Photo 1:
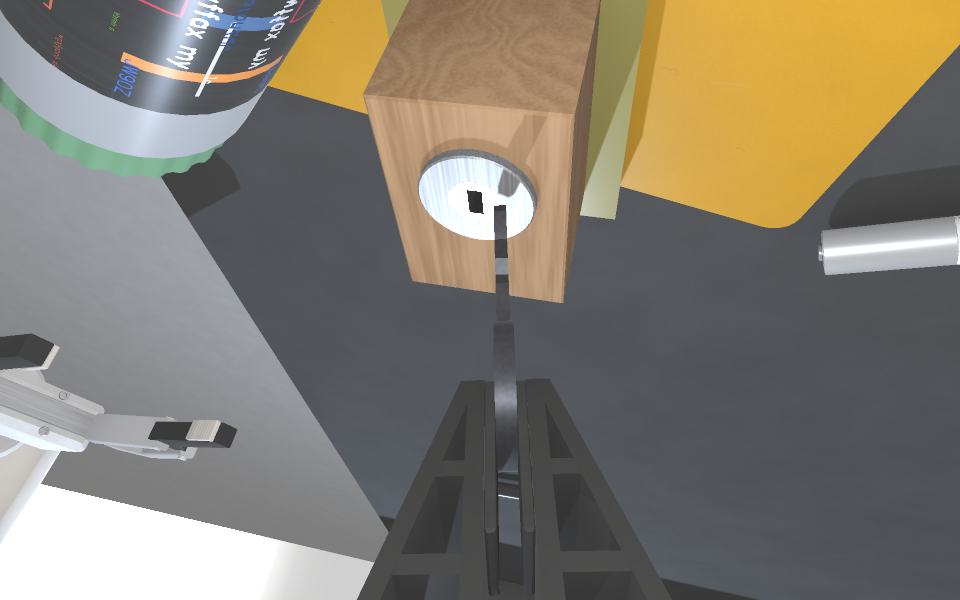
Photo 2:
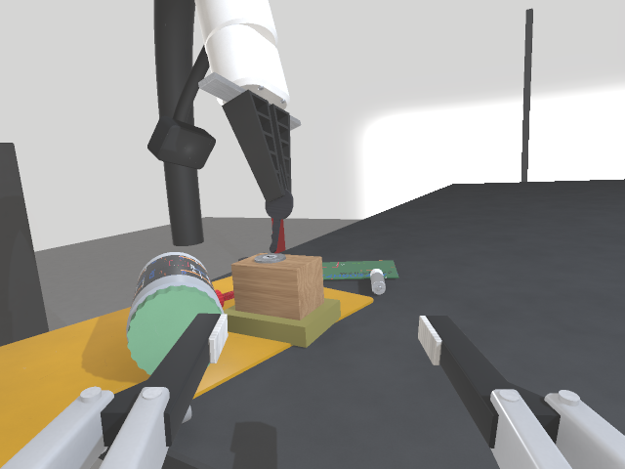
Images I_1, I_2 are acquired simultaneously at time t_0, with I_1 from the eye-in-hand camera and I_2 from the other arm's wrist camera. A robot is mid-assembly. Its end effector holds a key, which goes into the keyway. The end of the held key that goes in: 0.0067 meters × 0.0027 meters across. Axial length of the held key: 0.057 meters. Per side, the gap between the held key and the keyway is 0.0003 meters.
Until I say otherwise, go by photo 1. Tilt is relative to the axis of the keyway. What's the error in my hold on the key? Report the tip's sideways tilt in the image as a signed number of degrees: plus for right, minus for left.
-14°

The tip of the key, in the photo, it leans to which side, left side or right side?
left

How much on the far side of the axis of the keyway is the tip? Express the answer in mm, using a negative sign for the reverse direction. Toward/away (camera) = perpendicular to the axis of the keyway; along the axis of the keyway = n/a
-2.9

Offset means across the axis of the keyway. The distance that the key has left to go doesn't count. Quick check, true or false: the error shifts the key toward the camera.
True

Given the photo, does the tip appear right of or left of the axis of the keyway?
right

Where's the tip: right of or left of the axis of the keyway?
right

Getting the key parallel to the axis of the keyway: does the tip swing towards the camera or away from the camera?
away

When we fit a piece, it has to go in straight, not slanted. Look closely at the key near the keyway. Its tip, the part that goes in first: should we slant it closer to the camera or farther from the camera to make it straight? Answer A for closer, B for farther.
B
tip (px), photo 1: (499,207)
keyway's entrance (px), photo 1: (475,202)
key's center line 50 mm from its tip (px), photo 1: (506,428)
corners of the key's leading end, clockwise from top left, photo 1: (493,205), (505,204), (506,210), (493,210)
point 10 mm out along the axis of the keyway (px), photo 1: (465,235)
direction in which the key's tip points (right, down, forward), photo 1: [-0.01, -0.88, 0.47]
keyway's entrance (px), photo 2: (269,256)
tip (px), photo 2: (272,252)
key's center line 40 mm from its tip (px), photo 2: (278,207)
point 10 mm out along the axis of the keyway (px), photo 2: (269,245)
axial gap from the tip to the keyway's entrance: 2.0 mm
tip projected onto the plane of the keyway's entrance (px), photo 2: (272,255)
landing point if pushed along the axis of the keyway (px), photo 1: (501,201)
